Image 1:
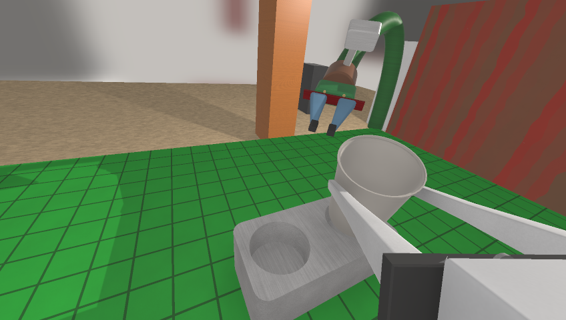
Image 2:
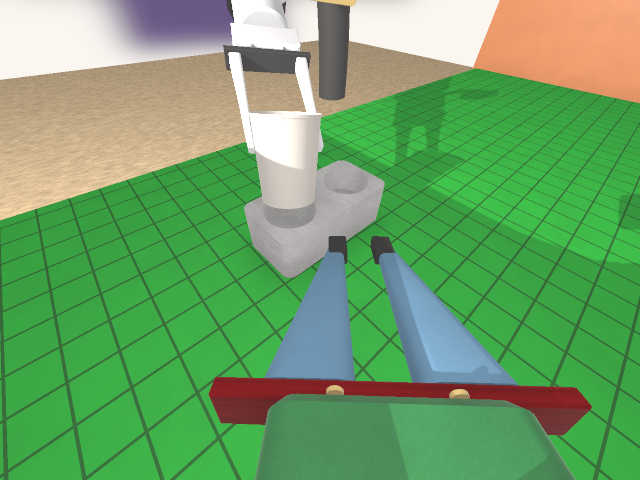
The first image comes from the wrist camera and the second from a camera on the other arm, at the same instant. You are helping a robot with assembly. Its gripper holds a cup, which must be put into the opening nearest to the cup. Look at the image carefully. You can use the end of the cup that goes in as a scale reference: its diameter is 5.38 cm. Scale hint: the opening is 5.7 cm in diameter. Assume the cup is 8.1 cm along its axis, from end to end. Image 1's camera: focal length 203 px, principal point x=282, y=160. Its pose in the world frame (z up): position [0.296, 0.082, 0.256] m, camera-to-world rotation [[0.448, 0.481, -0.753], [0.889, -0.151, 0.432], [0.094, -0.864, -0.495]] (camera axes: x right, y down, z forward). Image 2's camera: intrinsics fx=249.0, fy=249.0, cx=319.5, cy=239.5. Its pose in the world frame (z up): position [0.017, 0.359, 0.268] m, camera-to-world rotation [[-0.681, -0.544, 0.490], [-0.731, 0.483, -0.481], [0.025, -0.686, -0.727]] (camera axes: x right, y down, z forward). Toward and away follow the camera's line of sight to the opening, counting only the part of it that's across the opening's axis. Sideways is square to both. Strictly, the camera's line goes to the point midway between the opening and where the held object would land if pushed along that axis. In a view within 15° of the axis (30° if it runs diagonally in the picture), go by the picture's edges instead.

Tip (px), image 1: x=353, y=213
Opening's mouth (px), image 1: x=350, y=218
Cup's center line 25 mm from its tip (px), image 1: x=360, y=200
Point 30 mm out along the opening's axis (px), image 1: x=357, y=198
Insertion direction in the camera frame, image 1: [-0.09, 0.86, 0.50]
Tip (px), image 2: x=288, y=199
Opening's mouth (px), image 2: x=290, y=210
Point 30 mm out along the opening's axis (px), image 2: x=288, y=187
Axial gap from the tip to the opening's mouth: 12 mm
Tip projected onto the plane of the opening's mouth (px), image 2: x=289, y=207
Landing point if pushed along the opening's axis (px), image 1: x=350, y=221

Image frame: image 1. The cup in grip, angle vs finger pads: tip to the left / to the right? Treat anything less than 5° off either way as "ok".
ok

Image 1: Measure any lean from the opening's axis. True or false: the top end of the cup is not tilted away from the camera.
True

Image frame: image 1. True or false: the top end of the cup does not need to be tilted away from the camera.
False

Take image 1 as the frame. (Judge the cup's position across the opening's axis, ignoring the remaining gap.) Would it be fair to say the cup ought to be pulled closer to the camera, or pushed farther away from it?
pushed

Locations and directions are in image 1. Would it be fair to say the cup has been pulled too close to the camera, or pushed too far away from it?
pulled

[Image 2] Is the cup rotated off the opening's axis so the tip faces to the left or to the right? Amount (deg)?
2° left

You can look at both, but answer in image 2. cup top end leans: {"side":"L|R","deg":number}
{"side":"R","deg":2}
